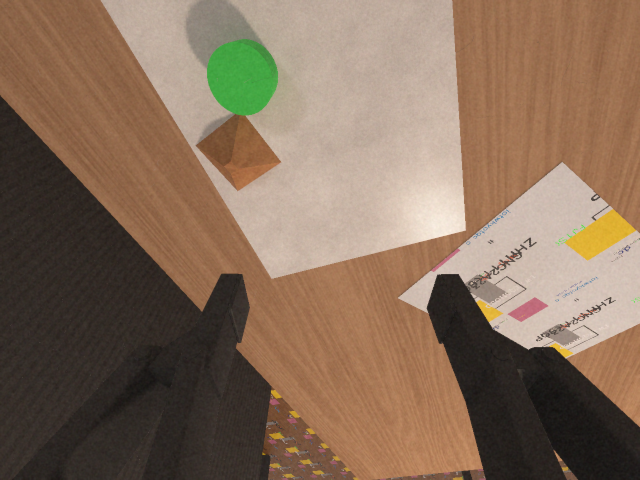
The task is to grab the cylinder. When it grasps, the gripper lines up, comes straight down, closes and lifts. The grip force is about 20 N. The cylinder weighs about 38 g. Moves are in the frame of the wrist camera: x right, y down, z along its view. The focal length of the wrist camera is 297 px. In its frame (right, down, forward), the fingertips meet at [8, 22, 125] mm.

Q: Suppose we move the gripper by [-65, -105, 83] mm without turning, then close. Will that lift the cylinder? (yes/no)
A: no
